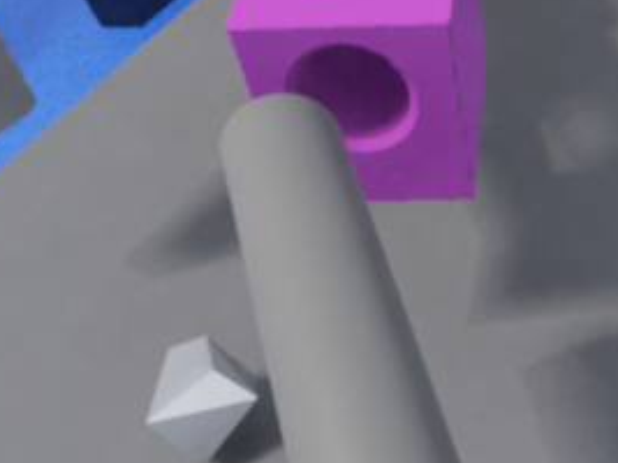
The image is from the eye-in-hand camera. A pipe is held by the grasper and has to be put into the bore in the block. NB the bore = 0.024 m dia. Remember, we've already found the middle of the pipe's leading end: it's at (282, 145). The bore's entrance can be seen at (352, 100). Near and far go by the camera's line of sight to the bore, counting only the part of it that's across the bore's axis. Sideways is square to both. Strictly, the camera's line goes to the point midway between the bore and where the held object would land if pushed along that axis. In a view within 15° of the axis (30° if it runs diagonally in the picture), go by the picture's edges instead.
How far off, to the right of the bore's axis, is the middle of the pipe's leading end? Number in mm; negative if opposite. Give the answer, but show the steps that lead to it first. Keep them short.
Tip at (282, 145), bore at (352, 100)
Gap along the axis ≈ 16.1 mm
Pushed straight in, it lands at (296, 95)
Its miss has a component of 55.2 px left
Scale that way ≈ 4.96 px/mm
Offset = 55.2 / 4.96 = 11.1 mm
=> -11.1
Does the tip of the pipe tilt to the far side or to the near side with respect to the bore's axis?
far side
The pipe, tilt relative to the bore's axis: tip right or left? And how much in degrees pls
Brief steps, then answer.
Tip at (282, 145)
50 mm back along its center line: (332, 318)
If it were straight, that would be at (228, 342)
The difference has a component of 95.2 px right
At about 6.23 px/mm, that's 95.2 / 6.23 = 15.3 mm
Its back end leans asin(15.3 / 50) = 18° that way, so its tip points left
=> 18° left
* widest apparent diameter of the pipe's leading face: 122 px
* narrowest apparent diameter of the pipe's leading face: 100 px
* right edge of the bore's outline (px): (407, 117)
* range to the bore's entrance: 20.8 cm
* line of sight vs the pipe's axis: 35°
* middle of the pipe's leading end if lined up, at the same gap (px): (341, 150)
